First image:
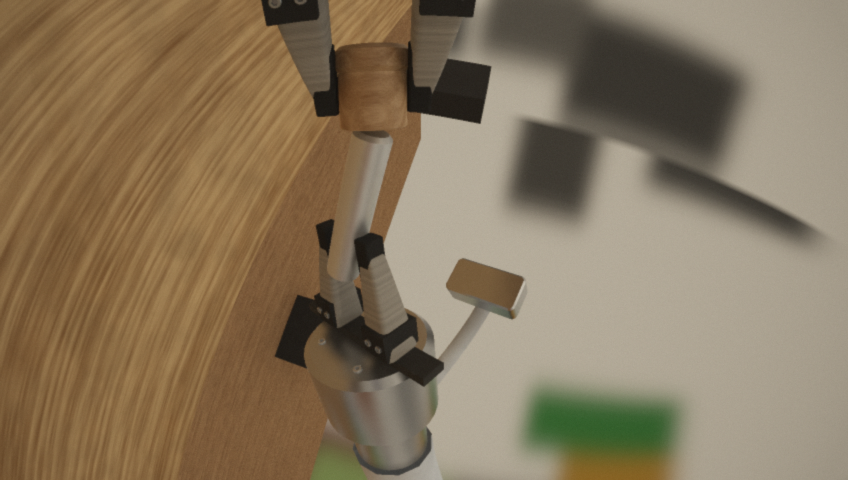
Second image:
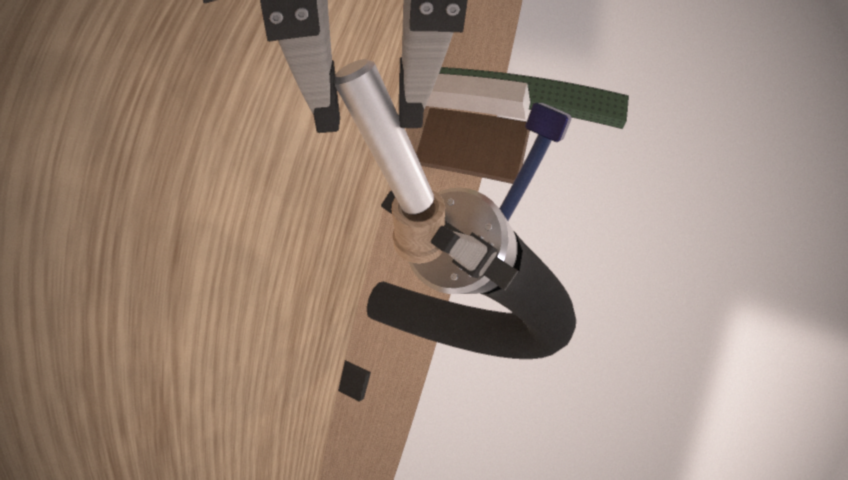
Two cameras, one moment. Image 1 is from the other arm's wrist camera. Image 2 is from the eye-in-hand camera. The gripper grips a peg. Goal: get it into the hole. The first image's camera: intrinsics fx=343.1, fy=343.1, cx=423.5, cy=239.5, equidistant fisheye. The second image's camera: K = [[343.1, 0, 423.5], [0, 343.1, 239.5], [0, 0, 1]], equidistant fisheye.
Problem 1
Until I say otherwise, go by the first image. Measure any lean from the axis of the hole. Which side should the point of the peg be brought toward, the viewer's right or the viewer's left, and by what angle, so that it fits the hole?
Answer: The viewer's left, 15.4°
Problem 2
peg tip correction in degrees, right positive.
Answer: -15.4
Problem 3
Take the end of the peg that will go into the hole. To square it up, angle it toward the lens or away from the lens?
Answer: Away from the lens
